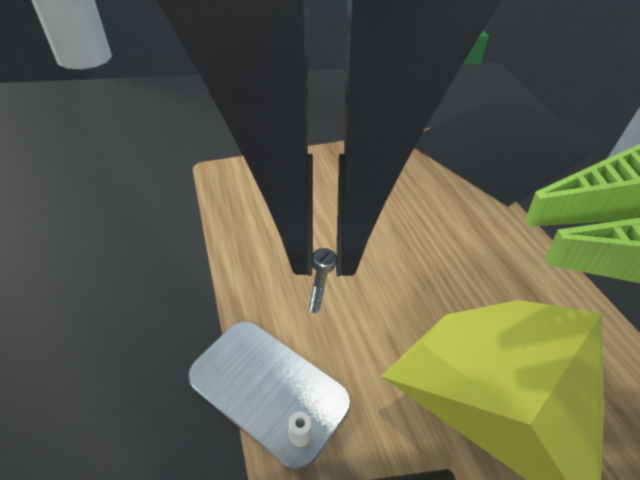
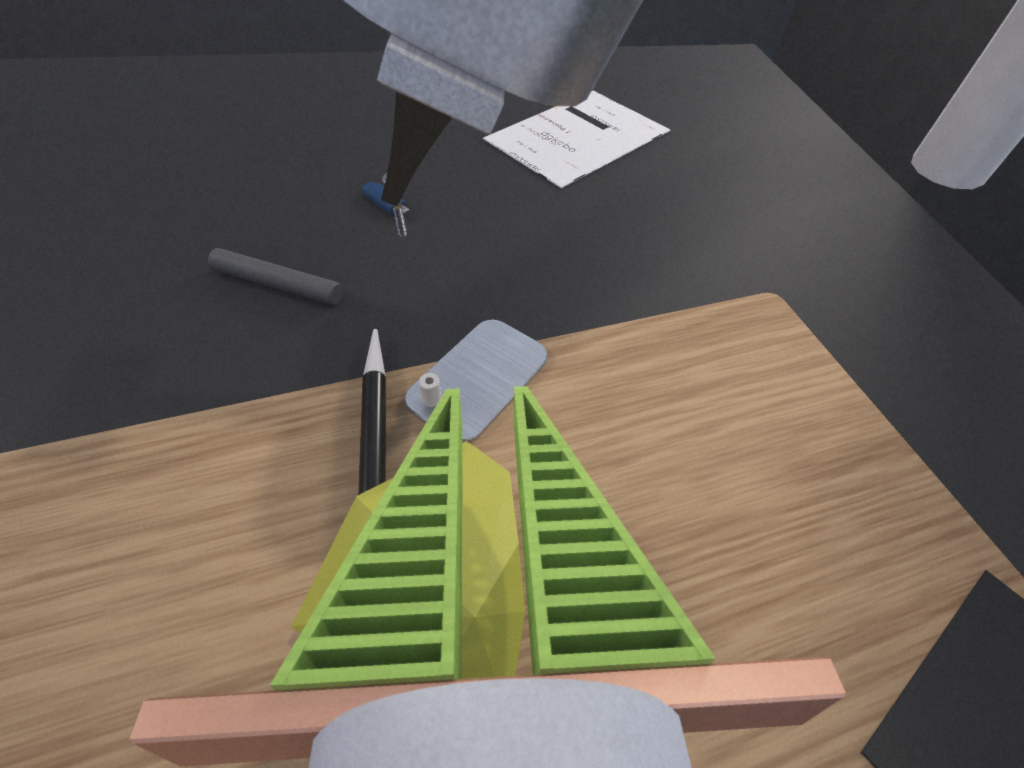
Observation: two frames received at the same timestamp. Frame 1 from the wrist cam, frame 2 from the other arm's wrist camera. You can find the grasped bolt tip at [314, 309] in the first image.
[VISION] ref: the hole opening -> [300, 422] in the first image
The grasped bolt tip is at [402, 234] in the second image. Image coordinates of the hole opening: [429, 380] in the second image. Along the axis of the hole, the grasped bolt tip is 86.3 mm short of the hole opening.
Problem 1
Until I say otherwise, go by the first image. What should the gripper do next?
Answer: Swing the grasped bolt's top 5° left, pivoting on its leading end. Shift the grasped bolt 3.7 mm left and 2.1 mm away from the camera. Then push it straight in.
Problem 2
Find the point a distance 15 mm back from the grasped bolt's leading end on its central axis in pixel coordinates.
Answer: [321, 275]
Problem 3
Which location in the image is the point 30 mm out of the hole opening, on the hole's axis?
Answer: [300, 391]
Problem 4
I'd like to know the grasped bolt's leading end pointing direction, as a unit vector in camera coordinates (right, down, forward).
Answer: [-0.12, 0.66, 0.74]
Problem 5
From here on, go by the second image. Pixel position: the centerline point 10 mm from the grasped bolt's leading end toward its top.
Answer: [398, 210]
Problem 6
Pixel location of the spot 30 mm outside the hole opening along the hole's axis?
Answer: [423, 337]
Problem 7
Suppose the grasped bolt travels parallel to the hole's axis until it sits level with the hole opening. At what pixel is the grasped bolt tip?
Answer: [424, 386]
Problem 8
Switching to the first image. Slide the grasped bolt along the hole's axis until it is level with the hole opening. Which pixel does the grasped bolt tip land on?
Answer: [309, 427]
